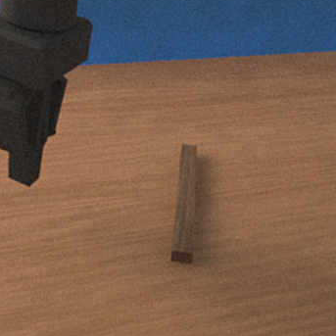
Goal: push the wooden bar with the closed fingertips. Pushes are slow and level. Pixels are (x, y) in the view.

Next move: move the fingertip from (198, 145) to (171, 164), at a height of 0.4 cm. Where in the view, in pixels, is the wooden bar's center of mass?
(185, 194)

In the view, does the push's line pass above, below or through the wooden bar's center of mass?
Above it

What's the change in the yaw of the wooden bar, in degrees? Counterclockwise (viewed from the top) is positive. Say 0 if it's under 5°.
11
